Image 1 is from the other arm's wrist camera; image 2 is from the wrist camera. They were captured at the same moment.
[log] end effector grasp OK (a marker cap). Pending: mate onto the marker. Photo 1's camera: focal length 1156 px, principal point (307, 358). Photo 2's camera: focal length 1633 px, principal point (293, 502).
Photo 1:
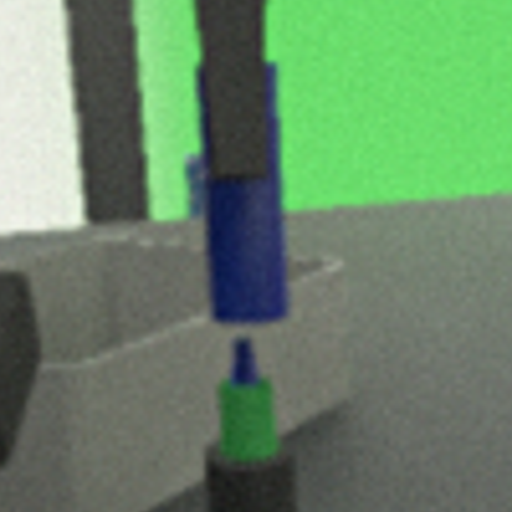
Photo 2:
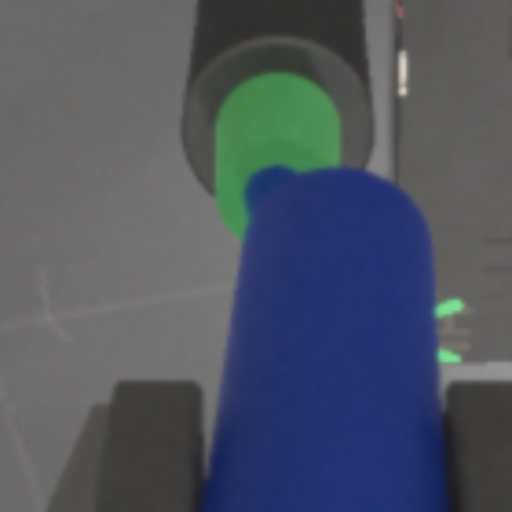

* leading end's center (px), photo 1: (249, 317)
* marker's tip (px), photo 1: (242, 337)
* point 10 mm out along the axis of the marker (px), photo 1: (239, 292)
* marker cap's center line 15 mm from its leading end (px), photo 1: (245, 247)
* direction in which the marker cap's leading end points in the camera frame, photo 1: [0.04, 0.97, 0.25]
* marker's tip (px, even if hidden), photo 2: (276, 244)
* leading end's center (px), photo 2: (337, 254)
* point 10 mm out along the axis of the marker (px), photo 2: (275, 296)
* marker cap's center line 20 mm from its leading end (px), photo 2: (331, 369)
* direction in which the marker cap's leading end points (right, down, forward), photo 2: [0.04, -0.58, 0.82]
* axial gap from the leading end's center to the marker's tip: 6 mm
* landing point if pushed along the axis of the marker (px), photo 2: (335, 224)
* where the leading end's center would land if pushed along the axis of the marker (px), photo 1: (251, 344)

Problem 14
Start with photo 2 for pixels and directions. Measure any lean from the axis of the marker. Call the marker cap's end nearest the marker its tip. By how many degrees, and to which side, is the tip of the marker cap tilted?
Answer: 2.5° to the right

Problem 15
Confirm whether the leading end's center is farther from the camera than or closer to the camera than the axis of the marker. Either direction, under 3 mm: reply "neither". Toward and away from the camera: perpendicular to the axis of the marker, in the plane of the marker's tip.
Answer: neither

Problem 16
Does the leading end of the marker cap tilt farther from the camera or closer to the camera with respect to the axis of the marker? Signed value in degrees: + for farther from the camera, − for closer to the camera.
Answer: 0.0

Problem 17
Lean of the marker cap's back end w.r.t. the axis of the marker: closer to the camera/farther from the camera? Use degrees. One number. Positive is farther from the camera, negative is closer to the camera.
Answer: 0.0

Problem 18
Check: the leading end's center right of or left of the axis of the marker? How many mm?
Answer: 6 mm right

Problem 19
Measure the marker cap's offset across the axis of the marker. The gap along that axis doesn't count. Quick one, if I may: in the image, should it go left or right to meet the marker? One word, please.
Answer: left
